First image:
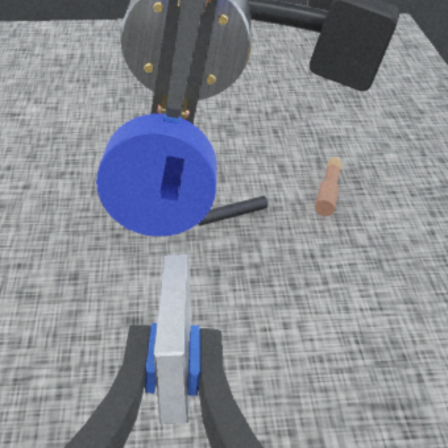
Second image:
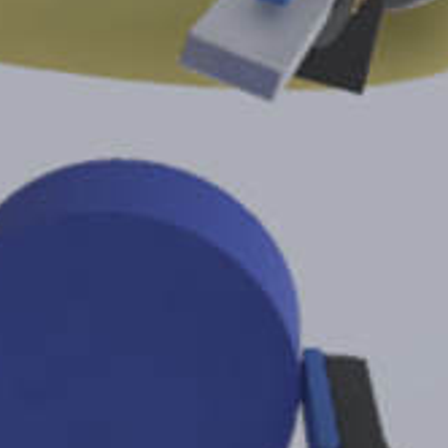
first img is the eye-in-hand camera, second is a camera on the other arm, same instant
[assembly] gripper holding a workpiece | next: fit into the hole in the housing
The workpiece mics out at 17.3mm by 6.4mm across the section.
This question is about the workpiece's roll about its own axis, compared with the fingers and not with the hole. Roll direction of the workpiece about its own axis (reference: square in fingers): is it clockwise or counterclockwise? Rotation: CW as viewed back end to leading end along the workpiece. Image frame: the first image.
counterclockwise

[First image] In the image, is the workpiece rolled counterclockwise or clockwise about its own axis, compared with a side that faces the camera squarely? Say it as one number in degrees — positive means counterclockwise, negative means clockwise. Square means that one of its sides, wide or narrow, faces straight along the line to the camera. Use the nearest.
+6.8

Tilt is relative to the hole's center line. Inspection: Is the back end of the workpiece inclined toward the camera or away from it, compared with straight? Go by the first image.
The back end is inclined 10.6° toward the camera.

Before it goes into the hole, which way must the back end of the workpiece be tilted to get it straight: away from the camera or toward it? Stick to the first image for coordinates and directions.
The back end must be tilted 10.6° away from the camera.

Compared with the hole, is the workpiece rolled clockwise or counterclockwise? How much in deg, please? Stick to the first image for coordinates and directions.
counterclockwise, 13.5°

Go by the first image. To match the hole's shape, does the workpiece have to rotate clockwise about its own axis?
yes

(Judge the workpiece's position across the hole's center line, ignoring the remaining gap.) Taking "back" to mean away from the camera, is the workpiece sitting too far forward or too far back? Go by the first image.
too far forward

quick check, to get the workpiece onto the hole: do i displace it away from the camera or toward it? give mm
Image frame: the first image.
away from the camera, 4.3 mm

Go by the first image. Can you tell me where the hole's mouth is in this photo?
(172, 178)

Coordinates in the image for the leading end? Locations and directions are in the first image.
(178, 283)

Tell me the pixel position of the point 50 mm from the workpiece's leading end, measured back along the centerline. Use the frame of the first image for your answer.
(171, 389)

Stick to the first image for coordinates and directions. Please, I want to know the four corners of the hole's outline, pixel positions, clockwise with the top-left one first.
(166, 155), (185, 158), (177, 201), (158, 198)

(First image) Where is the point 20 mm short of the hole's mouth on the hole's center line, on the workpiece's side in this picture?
(167, 207)

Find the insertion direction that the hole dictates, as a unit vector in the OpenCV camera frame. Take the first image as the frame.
[0.03, -0.44, 0.90]

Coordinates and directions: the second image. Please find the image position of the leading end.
(230, 68)

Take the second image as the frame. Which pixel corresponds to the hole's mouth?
(164, 285)

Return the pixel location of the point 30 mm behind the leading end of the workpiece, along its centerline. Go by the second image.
(268, 17)

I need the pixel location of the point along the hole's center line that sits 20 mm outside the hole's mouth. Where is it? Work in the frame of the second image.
(177, 217)

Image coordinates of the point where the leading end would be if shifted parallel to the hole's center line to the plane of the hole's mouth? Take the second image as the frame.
(205, 246)

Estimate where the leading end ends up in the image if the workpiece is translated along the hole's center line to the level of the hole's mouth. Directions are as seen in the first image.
(190, 170)
